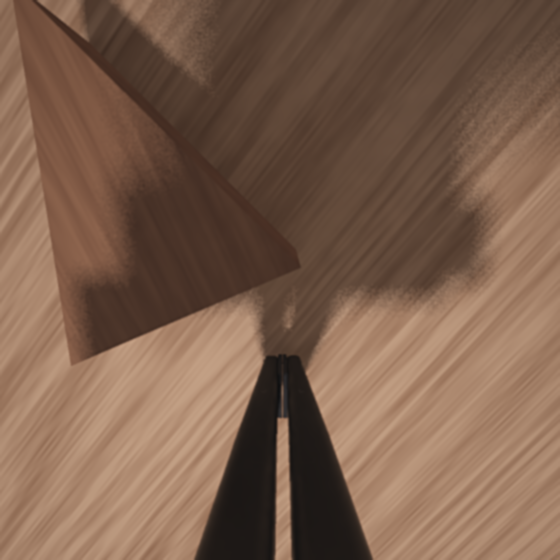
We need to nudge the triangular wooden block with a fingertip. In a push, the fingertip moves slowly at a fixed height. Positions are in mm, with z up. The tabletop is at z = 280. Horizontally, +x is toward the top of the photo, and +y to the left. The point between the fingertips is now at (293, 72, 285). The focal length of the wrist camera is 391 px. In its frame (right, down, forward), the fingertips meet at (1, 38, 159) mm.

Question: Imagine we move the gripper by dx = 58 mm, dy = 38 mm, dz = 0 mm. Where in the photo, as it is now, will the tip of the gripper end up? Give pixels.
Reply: (182, 229)

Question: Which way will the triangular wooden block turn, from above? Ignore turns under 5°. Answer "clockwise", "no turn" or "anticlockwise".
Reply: no turn
